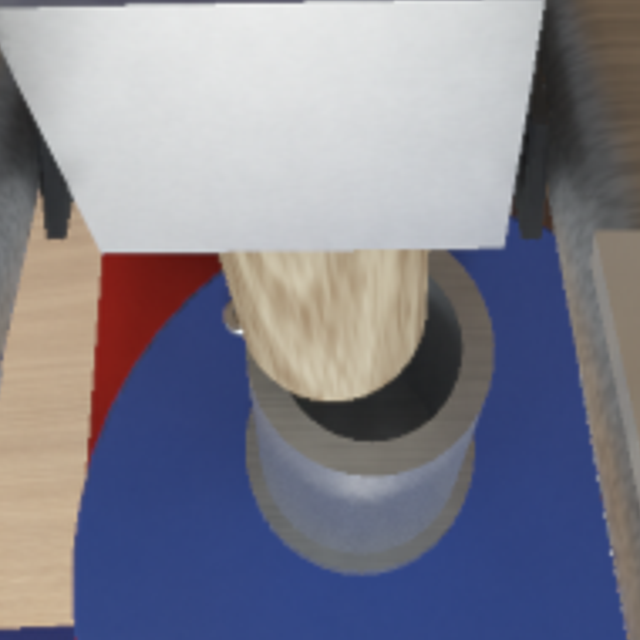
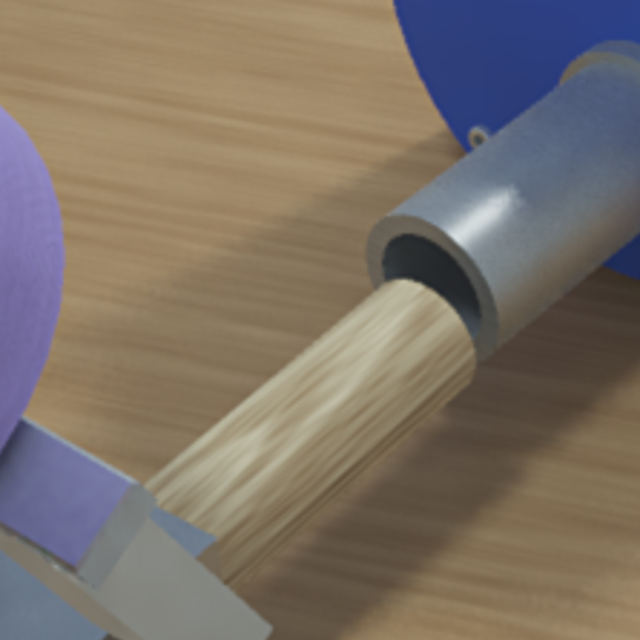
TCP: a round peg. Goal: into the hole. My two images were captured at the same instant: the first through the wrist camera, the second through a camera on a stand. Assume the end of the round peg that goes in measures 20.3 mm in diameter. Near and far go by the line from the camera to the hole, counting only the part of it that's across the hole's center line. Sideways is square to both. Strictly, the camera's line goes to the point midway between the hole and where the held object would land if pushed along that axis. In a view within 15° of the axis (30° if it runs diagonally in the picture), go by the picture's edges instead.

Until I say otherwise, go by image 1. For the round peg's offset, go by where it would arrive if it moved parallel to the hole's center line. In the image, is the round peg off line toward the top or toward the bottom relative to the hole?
Toward the top
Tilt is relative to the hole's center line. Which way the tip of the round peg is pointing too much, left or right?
It points too much to the right.
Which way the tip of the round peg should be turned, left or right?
It should be turned to the left.
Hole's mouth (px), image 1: [370, 344]
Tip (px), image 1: [332, 303]
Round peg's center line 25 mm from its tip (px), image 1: [323, 228]
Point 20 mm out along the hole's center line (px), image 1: [375, 292]
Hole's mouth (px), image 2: [431, 290]
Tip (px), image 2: [424, 335]
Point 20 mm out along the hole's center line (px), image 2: [347, 355]
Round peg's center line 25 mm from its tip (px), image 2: [322, 423]
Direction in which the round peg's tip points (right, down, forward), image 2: [0.60, -0.46, 0.65]
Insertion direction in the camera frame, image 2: [0.63, -0.45, 0.63]
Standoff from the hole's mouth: 6.9 mm
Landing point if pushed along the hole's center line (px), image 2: [452, 313]
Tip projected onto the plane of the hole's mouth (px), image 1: [332, 321]
